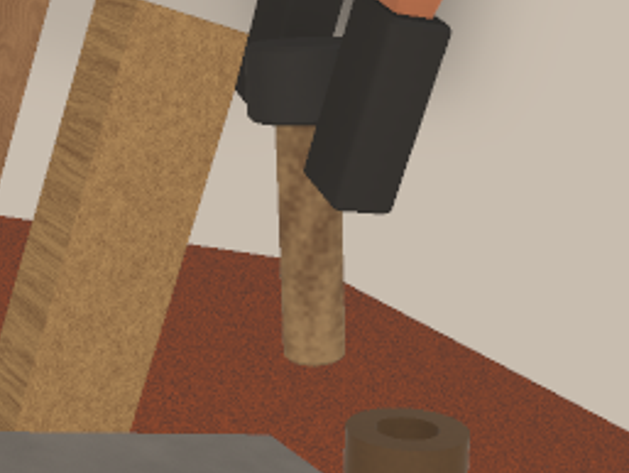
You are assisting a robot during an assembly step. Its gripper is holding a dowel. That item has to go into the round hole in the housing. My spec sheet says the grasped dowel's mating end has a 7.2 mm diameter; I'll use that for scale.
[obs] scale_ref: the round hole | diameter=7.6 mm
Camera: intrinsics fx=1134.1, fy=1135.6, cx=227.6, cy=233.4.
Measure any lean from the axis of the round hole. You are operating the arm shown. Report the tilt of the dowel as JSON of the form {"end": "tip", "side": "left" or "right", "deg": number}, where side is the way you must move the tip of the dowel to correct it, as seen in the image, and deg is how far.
{"end": "tip", "side": "left", "deg": 3}
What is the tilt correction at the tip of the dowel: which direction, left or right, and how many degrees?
Left, 3°
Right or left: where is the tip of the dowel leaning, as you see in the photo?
right
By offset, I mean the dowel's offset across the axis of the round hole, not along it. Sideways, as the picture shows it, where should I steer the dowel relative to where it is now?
Further right
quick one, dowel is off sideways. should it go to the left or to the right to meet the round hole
to the right
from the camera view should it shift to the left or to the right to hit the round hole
to the right
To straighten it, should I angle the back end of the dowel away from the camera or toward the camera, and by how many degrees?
Away from the camera, 4 degrees
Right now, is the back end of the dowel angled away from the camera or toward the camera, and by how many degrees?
Toward the camera, 4 degrees
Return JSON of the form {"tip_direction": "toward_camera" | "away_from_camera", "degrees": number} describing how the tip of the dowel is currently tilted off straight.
{"tip_direction": "away_from_camera", "degrees": 4}
